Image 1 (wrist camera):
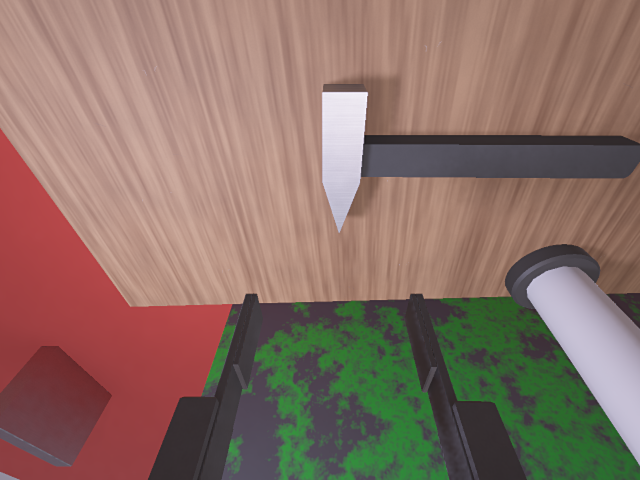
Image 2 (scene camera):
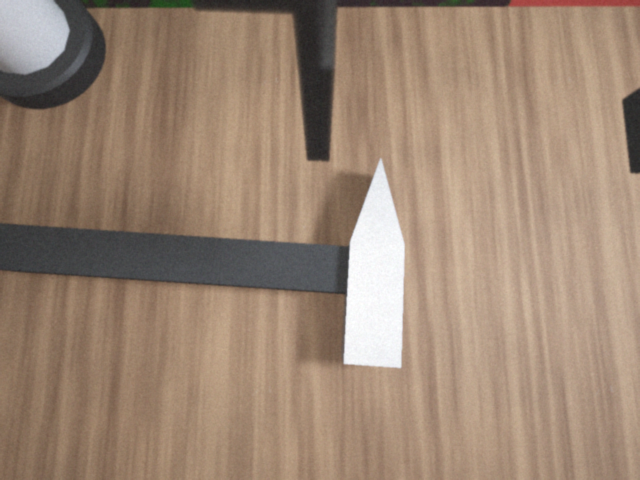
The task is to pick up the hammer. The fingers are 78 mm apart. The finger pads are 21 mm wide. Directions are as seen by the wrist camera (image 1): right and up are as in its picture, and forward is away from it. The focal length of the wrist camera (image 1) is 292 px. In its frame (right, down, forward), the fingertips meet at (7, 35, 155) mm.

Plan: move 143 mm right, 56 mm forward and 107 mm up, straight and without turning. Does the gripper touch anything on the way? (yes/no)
no

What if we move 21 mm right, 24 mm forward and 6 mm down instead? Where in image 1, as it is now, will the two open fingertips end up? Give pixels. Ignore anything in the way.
(301, 307) and (429, 307)

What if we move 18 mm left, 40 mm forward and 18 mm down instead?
(245, 319) and (361, 320)

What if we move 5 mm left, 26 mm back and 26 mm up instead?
(236, 260) and (412, 259)

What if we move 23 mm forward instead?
(268, 297) and (395, 297)

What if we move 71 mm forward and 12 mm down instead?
(278, 301) and (379, 301)

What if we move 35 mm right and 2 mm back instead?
(324, 306) and (474, 307)

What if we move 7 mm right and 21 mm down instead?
(273, 344) and (420, 345)

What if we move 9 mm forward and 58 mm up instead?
(263, 199) and (402, 197)
